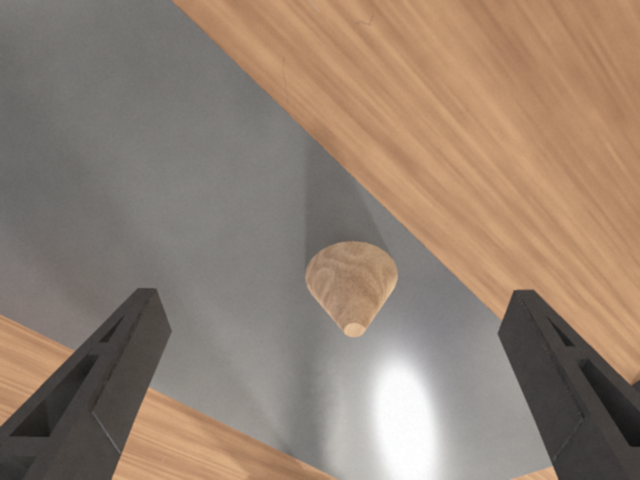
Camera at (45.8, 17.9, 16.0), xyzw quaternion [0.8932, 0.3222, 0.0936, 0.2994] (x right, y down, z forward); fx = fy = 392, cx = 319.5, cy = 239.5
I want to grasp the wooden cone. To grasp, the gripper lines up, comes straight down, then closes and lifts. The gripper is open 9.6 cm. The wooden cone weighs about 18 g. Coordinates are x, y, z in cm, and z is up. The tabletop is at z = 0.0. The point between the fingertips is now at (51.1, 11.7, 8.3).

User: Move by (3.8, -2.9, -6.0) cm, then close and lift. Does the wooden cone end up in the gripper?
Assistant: No

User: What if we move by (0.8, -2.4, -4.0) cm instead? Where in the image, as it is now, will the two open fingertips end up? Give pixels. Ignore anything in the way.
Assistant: (190, 277) and (428, 278)

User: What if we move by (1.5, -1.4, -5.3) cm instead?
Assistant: (224, 251) and (453, 251)

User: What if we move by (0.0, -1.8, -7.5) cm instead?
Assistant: (203, 210) and (412, 209)

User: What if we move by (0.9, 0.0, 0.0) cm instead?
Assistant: (193, 324) and (524, 326)
